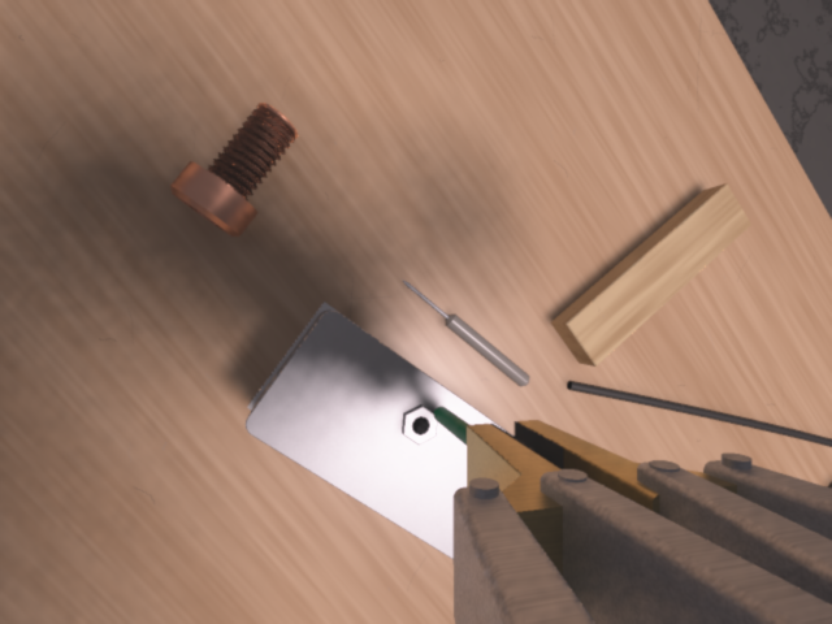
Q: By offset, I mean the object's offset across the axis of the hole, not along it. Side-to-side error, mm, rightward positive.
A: 8 mm
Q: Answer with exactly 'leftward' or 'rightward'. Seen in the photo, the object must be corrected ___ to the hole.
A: leftward
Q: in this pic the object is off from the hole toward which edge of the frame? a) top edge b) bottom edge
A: a
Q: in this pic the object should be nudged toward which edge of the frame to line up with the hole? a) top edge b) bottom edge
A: b
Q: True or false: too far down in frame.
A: False
